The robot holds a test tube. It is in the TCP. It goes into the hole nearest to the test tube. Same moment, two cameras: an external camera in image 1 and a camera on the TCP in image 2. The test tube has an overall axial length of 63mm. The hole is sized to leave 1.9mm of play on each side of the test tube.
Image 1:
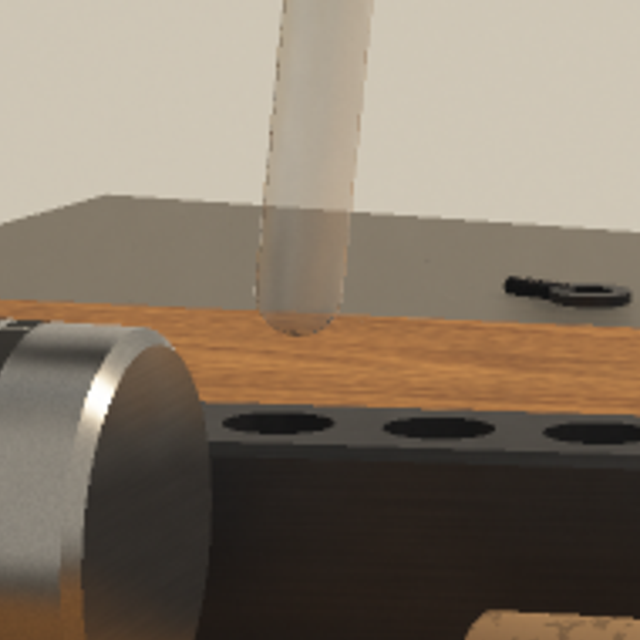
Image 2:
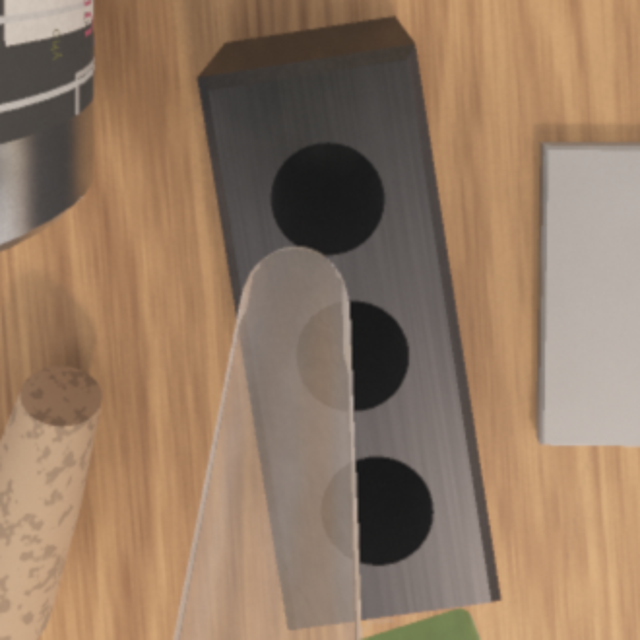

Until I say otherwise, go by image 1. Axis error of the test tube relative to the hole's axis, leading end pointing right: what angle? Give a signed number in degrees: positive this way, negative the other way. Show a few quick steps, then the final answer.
Leading end at (294, 334)
30 mm back along its center line: (316, 119)
If it were straight, that would be at (294, 117)
The difference has a component of 21.6 px right
At about 7.38 px/mm, that's 21.6 / 7.38 = 2.9 mm
Its back end leans asin(2.9 / 30) = 6° that way, so its leading end points left
Answer: -6
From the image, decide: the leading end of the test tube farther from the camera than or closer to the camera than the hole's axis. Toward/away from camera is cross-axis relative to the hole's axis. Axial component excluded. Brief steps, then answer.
Image 1: leading end at (294, 334), hole at (278, 423)
Image 2: leading end at (297, 273), hole at (327, 199)
Let g be the gap along the axis, d the offset away from image 1's camera, and s the offset to the right in image 1
s ≈ 2.2 mm
In image 1 it looks 12.2 mm out along the axis: 0.98 g + 0.19 d = 12.2
In image 2 it looks -3.7 mm across the axis (right is positive): 0.96 d + 0.29 s = -3.7
Solving: g = 13.3 mm, d = -4.5 mm
Answer: closer
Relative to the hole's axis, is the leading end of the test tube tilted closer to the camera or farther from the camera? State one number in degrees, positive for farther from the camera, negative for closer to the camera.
2
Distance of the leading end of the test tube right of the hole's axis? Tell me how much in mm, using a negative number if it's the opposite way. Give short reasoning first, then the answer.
Leading end at (294, 334), hole at (278, 423)
Gap along the axis ≈ 13.3 mm
Pushed straight in, it lands at (294, 429)
Its miss has a component of 15.9 px right
Scale that way ≈ 7.23 px/mm
Offset = 15.9 / 7.23 = 2.2 mm
Answer: 2.2
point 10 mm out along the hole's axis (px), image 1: (278, 352)
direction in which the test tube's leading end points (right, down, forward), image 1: [-0.12, 0.96, 0.25]
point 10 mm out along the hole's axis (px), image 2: (328, 232)
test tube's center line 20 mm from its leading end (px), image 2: (286, 409)
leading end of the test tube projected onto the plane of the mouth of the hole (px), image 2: (301, 223)
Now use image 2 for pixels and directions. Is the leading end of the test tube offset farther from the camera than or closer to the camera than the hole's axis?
farther
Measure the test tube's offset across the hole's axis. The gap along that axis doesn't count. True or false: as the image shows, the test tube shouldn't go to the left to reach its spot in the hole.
True
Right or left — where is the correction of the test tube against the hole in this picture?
Right
